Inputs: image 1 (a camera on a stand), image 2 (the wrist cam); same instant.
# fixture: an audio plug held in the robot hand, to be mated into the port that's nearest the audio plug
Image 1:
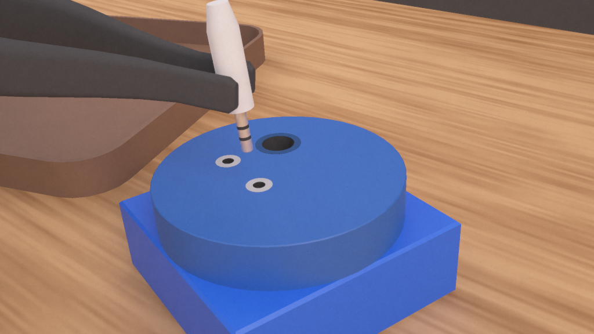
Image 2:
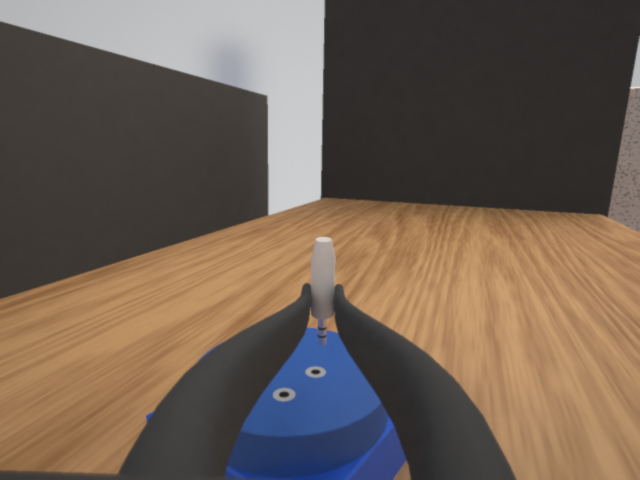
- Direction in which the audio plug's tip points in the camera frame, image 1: [0.15, 0.88, 0.45]

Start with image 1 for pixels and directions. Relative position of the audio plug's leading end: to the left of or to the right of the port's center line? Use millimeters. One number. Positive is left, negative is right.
2.4

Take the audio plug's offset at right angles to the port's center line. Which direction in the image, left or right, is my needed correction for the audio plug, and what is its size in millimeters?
Right, 2.4 mm
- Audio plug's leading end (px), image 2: (321, 345)
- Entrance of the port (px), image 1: (259, 185)
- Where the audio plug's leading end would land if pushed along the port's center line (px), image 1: (251, 188)

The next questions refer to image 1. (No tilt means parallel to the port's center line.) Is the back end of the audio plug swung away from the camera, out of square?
Yes

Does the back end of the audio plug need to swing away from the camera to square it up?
No
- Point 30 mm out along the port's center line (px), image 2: (316, 302)
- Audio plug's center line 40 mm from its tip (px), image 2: (323, 250)
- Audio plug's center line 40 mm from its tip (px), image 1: (220, 18)
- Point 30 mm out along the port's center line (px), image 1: (250, 95)
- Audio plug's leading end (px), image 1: (247, 151)

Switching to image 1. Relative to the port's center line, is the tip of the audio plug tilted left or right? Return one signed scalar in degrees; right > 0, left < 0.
5

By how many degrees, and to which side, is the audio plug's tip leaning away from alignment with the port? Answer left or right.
5 degrees, right

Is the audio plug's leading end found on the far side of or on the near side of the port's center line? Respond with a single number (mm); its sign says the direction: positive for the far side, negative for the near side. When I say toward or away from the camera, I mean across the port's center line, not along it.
-1.4

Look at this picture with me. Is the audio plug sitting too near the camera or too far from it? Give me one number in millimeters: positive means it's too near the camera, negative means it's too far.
+1.4 mm
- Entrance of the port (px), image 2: (315, 371)
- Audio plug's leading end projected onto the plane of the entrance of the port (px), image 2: (321, 374)
